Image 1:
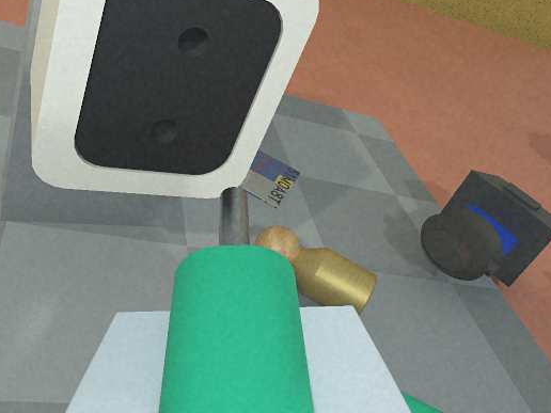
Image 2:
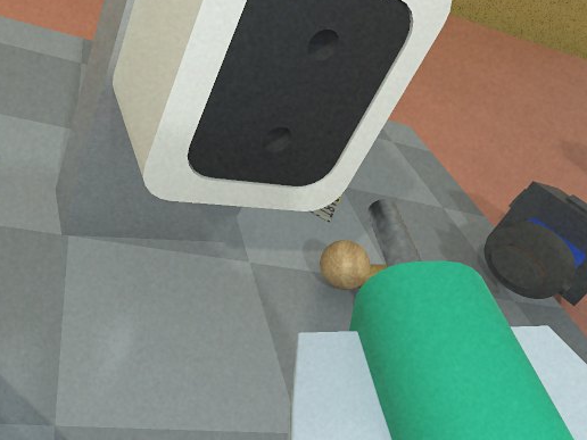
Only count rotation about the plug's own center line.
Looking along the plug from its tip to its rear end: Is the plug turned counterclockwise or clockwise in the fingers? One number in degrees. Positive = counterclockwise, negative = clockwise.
0

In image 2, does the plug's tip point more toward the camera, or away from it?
away

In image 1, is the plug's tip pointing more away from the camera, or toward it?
away
